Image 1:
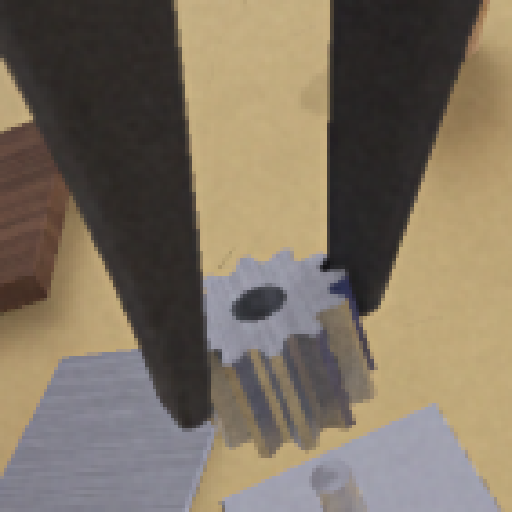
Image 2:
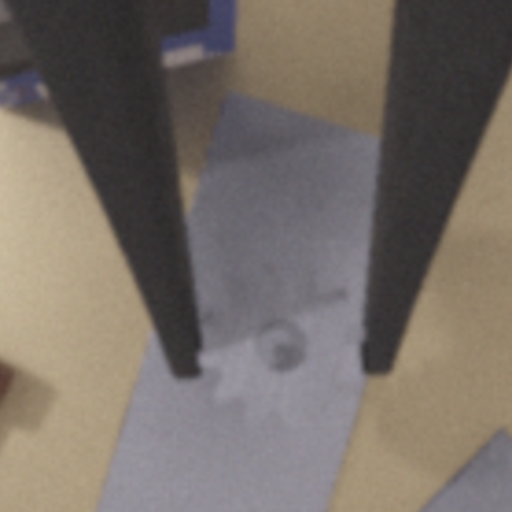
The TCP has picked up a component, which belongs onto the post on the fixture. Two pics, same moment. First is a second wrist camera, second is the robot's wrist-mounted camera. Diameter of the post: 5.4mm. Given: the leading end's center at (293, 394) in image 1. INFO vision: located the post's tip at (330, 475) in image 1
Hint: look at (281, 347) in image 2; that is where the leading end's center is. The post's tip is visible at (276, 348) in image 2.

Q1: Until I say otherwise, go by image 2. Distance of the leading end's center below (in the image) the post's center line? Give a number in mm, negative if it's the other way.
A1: 0.0
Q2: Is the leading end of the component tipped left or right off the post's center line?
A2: right
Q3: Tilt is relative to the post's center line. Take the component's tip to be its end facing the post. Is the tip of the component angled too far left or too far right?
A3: Too far right
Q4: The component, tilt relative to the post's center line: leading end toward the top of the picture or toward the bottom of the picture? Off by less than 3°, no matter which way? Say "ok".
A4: ok
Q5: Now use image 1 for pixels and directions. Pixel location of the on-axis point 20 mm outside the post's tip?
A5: (277, 363)
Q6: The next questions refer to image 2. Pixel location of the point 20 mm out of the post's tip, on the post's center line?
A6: (284, 346)
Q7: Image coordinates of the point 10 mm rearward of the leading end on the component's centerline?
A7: (281, 346)
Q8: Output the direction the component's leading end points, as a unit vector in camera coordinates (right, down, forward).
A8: [0.02, 0.03, 1.00]
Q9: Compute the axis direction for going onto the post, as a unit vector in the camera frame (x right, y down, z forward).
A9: [-0.04, 0.03, 1.00]
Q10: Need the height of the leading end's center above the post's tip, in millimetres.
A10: 14.7
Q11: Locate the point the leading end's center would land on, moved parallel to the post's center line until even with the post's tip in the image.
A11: (275, 348)
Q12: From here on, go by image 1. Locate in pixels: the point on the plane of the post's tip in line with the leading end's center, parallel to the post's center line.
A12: (330, 475)
